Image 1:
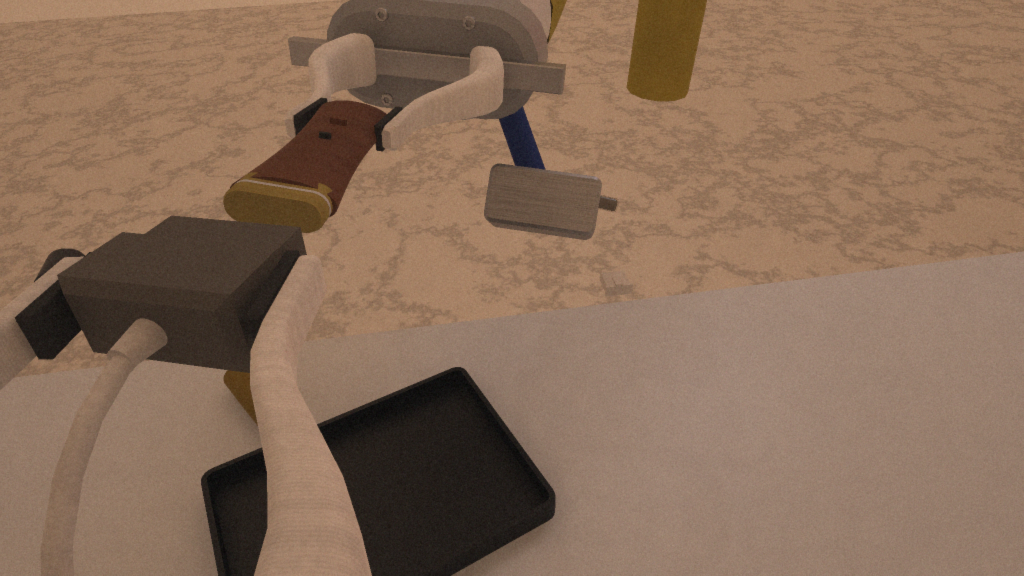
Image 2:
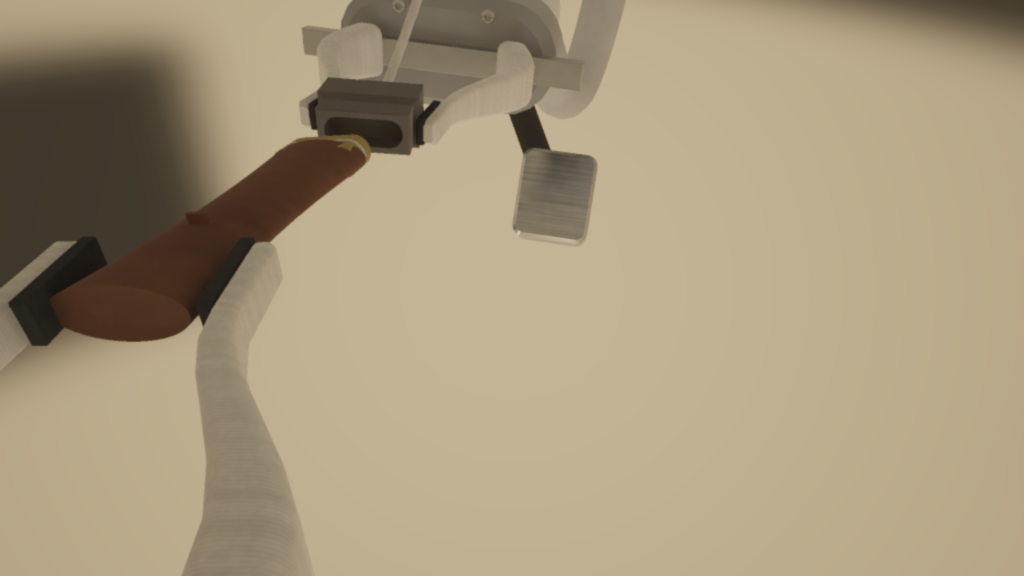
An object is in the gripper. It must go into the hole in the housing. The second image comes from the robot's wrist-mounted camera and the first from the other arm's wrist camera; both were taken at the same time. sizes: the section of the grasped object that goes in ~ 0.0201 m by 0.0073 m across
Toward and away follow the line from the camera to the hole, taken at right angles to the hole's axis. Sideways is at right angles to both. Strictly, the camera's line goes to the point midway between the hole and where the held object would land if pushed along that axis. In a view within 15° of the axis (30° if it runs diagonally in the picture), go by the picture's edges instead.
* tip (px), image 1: (272, 212)
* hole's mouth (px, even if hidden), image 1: (244, 248)
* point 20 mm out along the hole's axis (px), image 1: (299, 199)
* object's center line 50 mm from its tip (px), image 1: (337, 137)
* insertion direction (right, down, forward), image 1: [-0.19, 0.55, -0.81]
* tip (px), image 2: (332, 150)
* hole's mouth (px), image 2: (363, 132)
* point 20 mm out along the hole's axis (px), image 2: (348, 163)
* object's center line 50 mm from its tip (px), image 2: (208, 244)
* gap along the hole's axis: 16.5 mm
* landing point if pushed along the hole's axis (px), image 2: (346, 125)
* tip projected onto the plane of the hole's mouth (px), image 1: (224, 254)

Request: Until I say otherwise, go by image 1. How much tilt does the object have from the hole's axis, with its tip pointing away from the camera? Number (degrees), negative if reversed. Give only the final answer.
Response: -10.2

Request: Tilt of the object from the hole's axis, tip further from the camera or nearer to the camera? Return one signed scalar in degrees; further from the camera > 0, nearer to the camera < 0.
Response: -10.2

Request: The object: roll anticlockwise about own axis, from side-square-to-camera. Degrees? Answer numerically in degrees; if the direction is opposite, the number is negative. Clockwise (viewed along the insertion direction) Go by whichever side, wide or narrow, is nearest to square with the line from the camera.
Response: -35.1

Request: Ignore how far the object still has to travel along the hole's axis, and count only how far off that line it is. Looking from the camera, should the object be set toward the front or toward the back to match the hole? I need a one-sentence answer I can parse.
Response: It should be set toward the front.

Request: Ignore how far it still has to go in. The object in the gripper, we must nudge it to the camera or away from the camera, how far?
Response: To the camera, 4.3 mm.

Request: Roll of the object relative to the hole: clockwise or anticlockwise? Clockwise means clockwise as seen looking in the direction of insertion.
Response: anticlockwise

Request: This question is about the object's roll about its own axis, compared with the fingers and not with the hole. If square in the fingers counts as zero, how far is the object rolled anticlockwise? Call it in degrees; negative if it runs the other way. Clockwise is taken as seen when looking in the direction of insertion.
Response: 6.5
